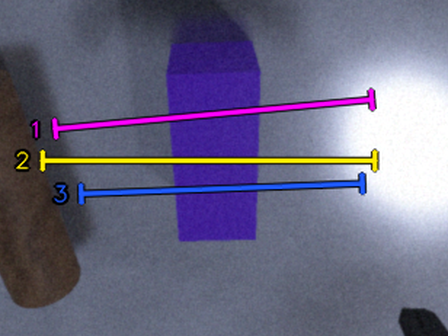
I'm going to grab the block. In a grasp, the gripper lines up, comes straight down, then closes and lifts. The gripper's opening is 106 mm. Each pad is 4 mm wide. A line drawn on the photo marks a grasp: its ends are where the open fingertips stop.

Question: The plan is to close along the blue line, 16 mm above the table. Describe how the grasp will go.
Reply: It's held firmly, and lifts cleanly.
